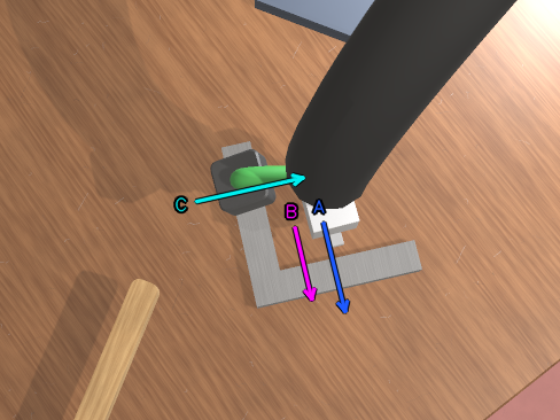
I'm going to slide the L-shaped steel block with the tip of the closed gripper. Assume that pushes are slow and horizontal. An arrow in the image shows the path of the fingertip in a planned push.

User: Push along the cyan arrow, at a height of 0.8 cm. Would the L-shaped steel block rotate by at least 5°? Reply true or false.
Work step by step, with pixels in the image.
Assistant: The push goes from (196, 201) to (302, 177).
In the image, it goes mostly right.
The center of mass is at (297, 245).
The push's line passes above the center of mass.
Pushing right, above the center of mass, turns it clockwise.
Answer: true
